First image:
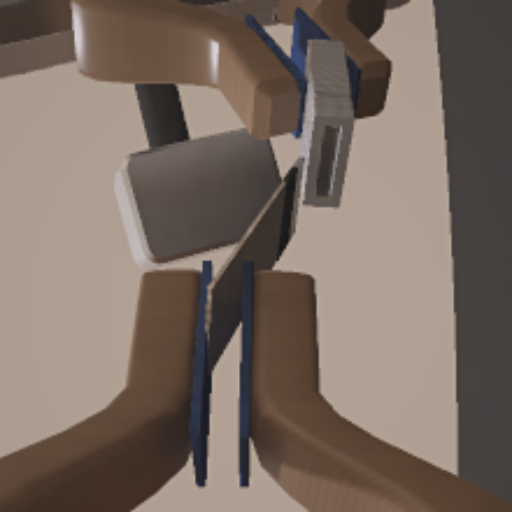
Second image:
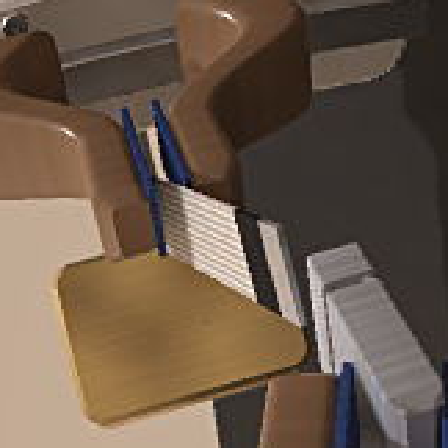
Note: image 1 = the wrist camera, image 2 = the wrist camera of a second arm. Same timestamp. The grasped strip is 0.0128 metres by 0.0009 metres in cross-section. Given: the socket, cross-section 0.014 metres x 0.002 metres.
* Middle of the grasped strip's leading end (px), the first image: (297, 195)
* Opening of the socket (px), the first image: (327, 164)
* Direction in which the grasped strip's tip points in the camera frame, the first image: [0.28, -0.52, 0.81]
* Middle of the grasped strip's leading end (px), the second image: (291, 277)
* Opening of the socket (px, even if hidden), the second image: (338, 309)
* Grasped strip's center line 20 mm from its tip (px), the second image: (211, 239)
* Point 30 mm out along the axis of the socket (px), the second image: (265, 176)
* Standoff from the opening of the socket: 3 mm
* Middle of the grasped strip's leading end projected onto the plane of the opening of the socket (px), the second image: (298, 292)
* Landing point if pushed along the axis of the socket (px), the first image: (296, 183)

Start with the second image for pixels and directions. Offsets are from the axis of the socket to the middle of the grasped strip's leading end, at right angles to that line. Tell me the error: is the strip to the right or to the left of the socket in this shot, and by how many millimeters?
To the left, 3 millimeters

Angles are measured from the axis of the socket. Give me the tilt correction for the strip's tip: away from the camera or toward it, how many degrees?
Away from the camera, 11°

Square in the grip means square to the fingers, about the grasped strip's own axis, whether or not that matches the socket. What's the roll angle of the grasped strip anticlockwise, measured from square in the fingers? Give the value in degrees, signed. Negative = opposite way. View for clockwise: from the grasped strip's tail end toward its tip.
-4

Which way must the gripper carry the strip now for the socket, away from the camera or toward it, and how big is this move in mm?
Away from the camera, 5 mm.

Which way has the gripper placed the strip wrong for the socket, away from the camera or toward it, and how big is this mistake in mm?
Toward the camera, 5 mm.

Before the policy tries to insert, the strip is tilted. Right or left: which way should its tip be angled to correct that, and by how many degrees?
Left, 21 degrees

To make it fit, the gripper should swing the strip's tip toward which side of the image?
Left

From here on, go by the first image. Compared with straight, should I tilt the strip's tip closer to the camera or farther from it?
Closer to the camera.

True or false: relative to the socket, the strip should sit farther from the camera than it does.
False

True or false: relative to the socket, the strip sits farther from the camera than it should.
True
